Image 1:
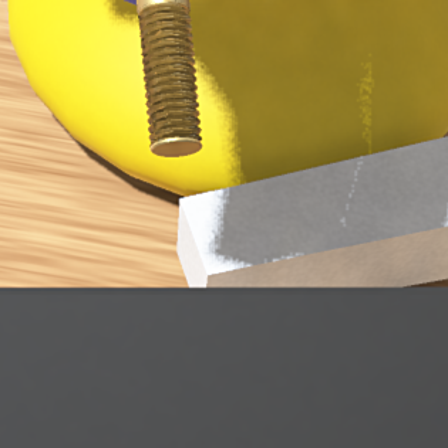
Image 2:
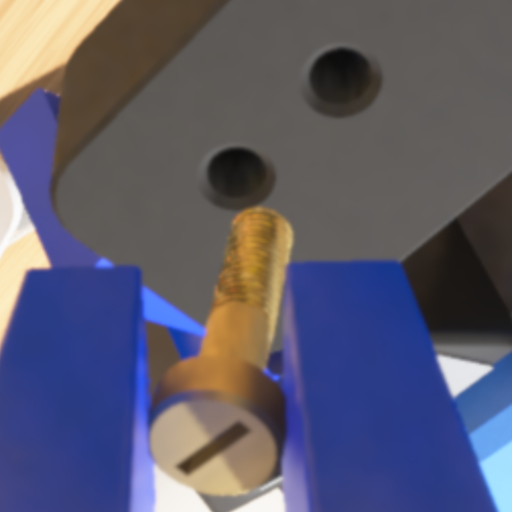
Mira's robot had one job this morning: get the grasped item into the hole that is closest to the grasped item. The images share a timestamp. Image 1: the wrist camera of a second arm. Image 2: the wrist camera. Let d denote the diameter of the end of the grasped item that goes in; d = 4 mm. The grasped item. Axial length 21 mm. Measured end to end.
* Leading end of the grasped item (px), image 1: [176, 149]
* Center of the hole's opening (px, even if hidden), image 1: [136, 291]
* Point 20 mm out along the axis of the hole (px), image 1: [132, 9]
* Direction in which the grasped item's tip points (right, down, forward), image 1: [0.09, 1.00, -0.02]
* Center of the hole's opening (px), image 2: [236, 177]
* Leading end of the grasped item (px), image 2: [262, 232]
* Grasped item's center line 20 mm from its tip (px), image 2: [214, 442]
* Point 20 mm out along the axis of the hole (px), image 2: [244, 364]
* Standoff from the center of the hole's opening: 1.04 cm
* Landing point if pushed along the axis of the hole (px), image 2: [256, 143]
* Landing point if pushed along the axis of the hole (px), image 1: [177, 291]
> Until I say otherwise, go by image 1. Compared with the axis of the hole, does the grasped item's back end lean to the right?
No
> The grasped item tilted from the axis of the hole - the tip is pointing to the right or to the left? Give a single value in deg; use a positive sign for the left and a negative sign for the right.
-4
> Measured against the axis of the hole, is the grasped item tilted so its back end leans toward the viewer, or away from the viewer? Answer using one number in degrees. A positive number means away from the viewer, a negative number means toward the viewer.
9
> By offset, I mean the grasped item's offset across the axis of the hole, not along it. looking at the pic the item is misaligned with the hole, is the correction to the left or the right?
to the left
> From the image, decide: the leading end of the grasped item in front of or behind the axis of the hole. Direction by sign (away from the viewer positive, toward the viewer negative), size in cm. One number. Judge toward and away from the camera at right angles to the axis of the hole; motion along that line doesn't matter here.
0.06
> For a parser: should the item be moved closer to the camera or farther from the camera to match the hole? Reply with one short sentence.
It should be moved closer to the camera.
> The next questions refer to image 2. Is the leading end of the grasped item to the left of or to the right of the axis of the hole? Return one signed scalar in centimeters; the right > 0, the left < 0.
0.15
